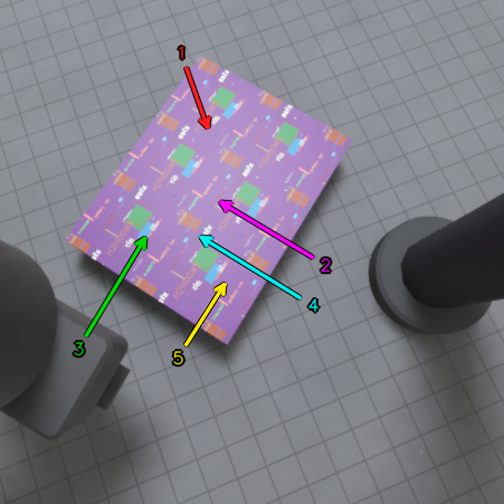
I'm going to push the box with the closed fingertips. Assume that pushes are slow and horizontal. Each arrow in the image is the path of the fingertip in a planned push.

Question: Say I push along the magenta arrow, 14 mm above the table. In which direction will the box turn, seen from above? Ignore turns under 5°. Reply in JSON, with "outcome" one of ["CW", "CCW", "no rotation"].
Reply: {"outcome": "no rotation"}
